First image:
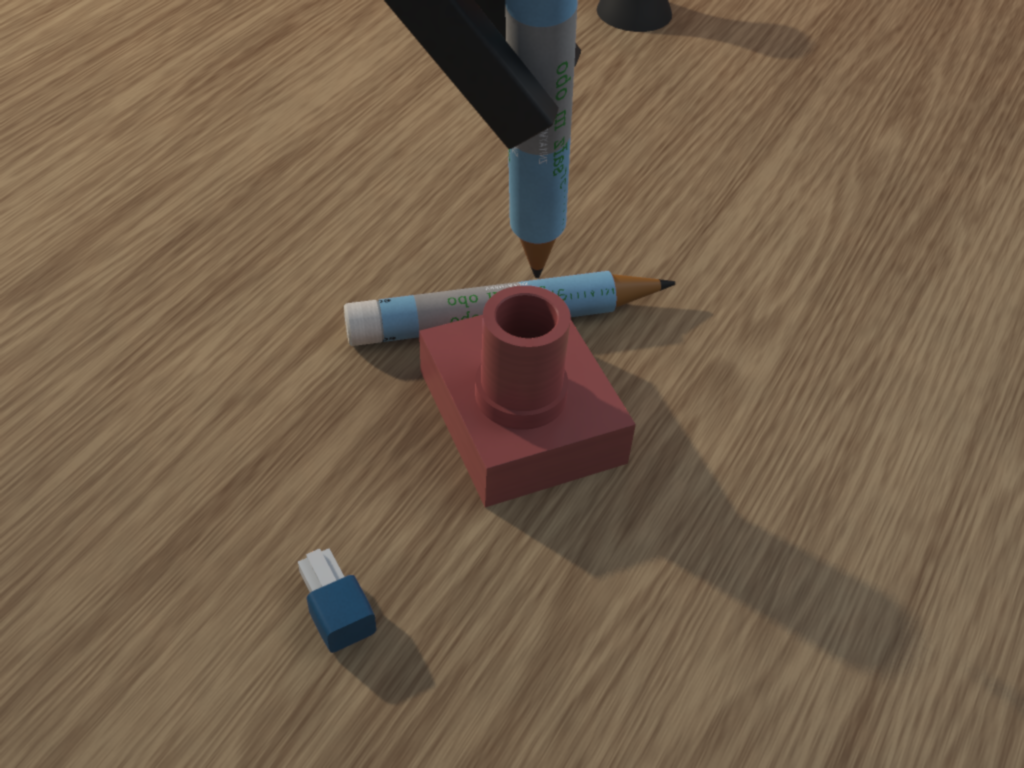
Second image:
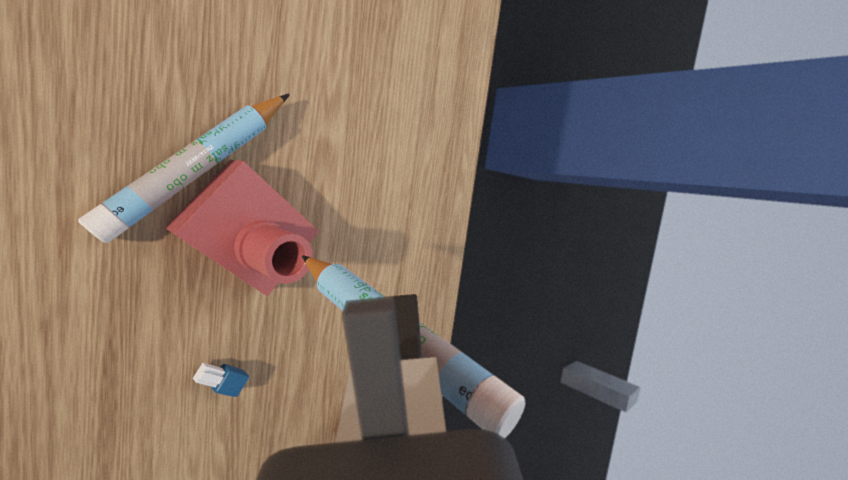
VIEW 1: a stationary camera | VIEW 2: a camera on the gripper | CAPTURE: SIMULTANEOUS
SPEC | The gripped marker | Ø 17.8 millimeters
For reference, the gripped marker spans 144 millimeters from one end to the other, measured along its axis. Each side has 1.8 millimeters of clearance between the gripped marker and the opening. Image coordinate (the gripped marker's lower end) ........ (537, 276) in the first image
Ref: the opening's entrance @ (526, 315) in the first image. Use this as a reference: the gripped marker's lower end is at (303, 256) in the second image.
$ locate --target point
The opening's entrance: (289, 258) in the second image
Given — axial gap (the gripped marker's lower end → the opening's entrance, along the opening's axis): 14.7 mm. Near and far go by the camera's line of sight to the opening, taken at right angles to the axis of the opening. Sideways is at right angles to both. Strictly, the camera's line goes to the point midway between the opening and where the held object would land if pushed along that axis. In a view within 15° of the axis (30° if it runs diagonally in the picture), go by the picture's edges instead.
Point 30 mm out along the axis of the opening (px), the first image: (531, 249)
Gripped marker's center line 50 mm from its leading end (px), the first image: (538, 178)
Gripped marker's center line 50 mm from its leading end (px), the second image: (354, 296)
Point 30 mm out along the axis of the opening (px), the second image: (315, 270)
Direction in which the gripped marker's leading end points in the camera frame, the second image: [-0.70, -0.38, 0.60]
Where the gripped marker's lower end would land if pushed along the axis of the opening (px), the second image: (291, 251)
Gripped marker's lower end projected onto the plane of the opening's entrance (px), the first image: (534, 307)

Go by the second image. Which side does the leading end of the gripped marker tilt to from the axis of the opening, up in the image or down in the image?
Up

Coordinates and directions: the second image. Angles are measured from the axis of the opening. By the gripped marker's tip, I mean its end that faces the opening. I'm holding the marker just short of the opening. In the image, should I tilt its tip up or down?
Down

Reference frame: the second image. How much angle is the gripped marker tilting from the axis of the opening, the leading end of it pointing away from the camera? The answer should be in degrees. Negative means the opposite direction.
-8

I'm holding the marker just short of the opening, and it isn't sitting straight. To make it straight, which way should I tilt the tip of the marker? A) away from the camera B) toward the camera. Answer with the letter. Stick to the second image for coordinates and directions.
A

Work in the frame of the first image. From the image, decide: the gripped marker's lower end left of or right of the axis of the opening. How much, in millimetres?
Right, 2.5 mm

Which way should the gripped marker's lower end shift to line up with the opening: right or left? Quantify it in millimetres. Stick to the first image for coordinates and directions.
Left, 2.5 mm
